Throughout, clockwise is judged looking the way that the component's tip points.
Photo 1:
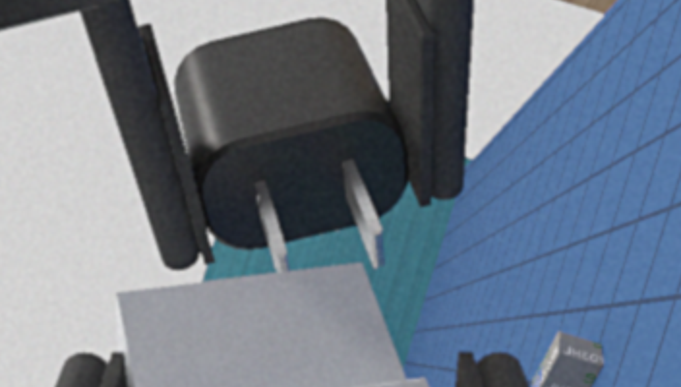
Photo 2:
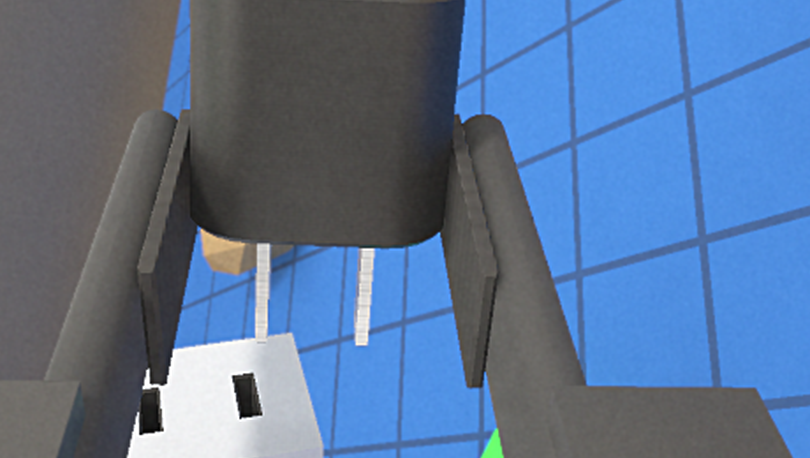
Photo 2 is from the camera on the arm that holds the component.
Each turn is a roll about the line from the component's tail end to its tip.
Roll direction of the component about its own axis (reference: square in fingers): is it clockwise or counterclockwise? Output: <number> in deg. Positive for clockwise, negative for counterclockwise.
0

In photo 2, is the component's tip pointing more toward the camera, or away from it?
away
